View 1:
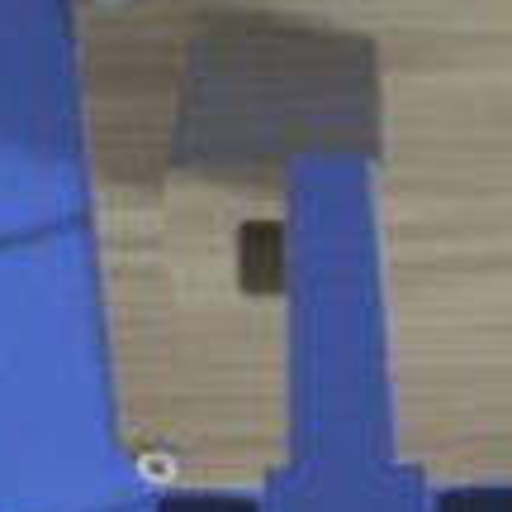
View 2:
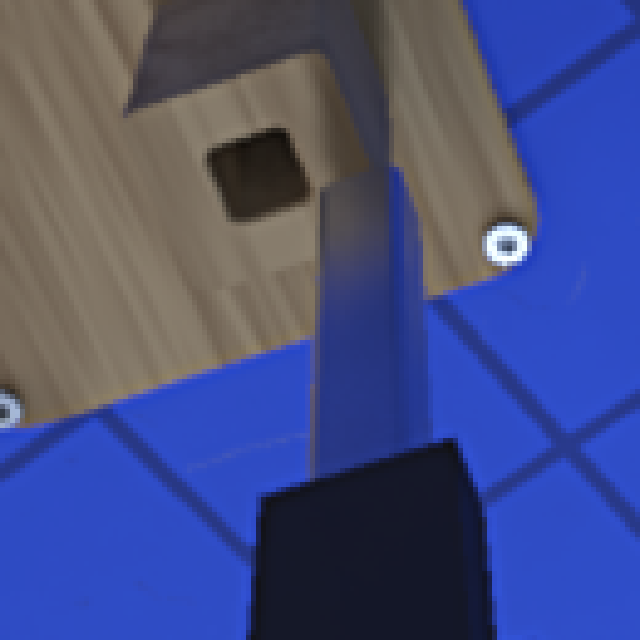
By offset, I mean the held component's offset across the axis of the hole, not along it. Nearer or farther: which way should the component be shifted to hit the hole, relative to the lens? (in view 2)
Nearer
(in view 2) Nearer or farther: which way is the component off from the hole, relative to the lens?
Farther
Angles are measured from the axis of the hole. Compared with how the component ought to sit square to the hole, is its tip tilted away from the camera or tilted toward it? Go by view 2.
Toward it
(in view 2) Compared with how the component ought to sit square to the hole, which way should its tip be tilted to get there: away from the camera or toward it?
Away from the camera
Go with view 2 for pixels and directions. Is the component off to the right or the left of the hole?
It's off to the right.
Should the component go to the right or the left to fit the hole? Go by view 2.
It should go to the left.
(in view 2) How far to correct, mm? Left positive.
13 mm
